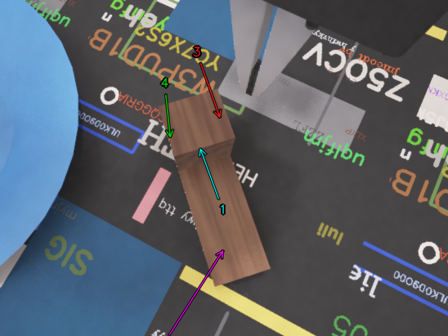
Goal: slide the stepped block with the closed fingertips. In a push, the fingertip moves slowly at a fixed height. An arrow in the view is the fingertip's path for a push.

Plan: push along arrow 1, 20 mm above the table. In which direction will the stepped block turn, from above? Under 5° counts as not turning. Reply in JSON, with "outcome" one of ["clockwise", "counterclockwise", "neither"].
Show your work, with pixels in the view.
The push goes from [218, 198] to [200, 149].
In the view, it goes mostly up.
The center of mass is at [207, 172].
The push's line passes through the center of mass.
Pushing up, through the center of mass, slides it with almost no turn.
Answer: {"outcome": "neither"}
